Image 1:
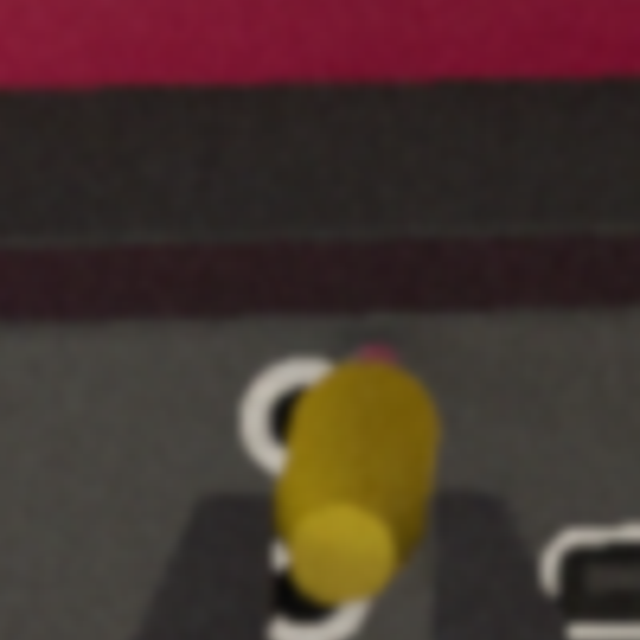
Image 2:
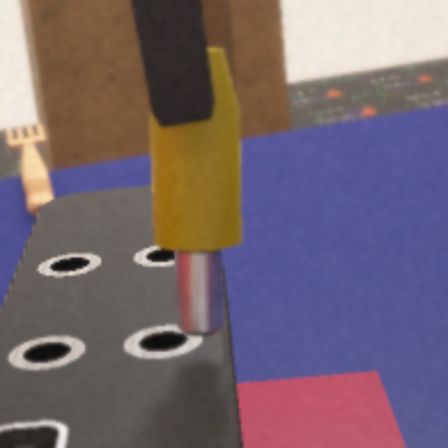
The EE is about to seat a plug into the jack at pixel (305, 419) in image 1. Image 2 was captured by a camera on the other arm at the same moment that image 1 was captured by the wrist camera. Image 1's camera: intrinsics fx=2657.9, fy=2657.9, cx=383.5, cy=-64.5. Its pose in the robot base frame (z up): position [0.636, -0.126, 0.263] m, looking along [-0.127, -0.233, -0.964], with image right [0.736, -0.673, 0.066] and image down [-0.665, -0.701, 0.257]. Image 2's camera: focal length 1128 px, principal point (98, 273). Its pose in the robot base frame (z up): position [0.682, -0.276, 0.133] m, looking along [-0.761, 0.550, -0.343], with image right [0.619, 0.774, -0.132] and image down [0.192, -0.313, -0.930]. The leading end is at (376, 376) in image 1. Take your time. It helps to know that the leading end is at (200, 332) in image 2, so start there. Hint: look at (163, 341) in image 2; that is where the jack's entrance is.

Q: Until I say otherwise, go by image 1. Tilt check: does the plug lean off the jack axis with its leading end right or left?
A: Right
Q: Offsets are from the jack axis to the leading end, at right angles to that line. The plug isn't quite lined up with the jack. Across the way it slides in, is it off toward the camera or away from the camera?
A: toward
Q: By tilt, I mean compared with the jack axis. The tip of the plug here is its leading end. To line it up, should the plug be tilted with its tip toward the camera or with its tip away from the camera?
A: Tilt it 5.4° with its tip toward the camera.
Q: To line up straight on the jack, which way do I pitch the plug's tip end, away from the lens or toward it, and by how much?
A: Toward the lens, 5.4°
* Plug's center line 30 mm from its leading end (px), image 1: (345, 536)
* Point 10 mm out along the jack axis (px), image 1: (310, 478)
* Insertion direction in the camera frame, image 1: [-0.07, -0.26, 0.96]
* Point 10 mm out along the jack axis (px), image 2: (153, 267)
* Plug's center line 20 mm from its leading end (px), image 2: (195, 165)
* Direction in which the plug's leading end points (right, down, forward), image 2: [0.04, 0.97, 0.23]
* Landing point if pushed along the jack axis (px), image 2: (202, 356)
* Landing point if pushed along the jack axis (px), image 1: (374, 359)
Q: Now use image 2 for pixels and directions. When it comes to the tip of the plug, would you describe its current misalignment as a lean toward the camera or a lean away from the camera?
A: Toward
